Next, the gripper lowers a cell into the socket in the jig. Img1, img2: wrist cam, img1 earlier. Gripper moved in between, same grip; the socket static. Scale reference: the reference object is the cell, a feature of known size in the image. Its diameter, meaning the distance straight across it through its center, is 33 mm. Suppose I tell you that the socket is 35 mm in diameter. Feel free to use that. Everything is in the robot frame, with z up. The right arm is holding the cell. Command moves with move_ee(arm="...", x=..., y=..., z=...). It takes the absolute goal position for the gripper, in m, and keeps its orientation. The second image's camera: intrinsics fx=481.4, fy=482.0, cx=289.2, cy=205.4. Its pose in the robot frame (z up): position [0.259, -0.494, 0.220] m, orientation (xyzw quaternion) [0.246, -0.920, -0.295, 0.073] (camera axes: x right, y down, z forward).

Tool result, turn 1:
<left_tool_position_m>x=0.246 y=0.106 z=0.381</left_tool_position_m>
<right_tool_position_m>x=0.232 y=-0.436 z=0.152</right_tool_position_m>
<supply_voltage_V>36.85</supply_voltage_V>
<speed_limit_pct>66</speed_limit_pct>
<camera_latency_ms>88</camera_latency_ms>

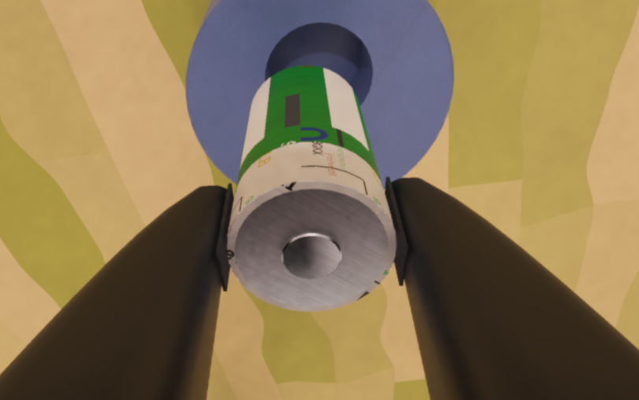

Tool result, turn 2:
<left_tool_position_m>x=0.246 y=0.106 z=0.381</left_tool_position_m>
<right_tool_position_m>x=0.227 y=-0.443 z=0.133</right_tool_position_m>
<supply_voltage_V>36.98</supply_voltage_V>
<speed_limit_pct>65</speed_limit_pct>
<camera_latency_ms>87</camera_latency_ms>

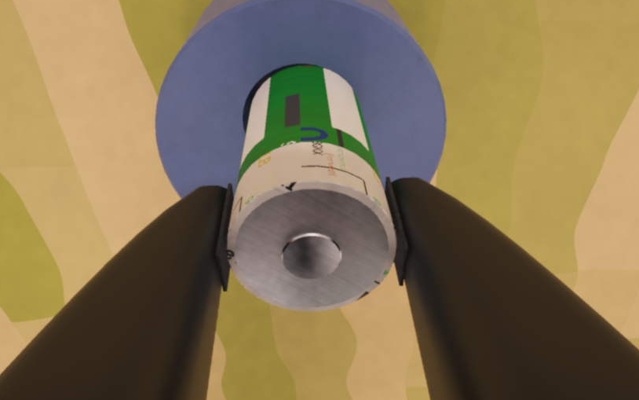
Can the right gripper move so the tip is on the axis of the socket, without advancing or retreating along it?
move_ee(arm="right", x=0.228, y=-0.442, z=0.133)
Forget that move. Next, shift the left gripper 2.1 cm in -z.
move_ee(arm="left", x=0.246, y=0.106, z=0.360)
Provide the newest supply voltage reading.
36.98 V
